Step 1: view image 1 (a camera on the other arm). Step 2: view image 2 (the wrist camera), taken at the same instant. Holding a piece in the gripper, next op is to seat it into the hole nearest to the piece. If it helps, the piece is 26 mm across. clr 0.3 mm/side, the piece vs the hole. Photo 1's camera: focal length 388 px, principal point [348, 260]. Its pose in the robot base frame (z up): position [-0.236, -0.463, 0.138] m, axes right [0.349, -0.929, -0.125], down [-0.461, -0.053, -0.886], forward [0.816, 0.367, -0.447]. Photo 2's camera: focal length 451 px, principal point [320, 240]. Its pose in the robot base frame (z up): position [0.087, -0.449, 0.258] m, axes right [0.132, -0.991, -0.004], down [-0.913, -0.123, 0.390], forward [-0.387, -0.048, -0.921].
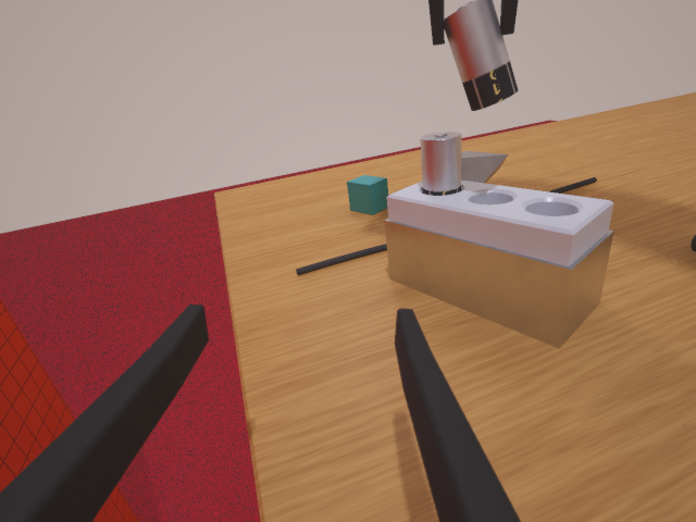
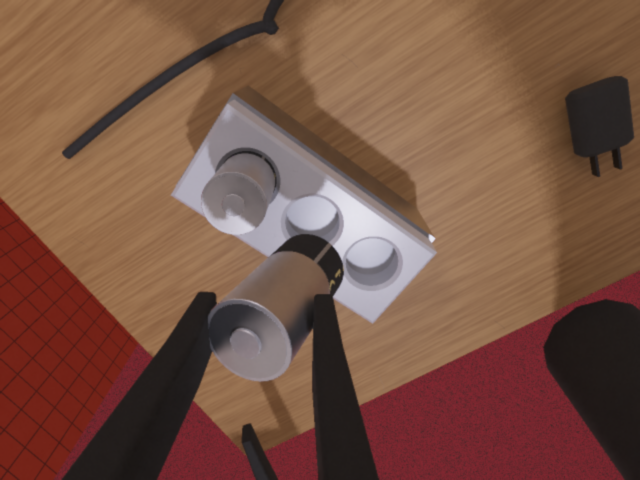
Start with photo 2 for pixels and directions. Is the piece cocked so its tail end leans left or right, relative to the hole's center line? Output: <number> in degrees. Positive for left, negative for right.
19

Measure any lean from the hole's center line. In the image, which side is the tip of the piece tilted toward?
Right

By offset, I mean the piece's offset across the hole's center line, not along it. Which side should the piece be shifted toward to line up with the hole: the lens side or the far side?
the far side
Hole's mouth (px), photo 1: [490, 196]
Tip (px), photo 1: [494, 101]
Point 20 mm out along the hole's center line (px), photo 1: [492, 164]
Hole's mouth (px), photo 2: [312, 223]
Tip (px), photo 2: [310, 266]
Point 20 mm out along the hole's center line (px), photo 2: [311, 240]
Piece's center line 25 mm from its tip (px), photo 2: [283, 298]
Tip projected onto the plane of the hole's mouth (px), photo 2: [312, 215]
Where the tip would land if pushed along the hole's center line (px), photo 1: [490, 194]
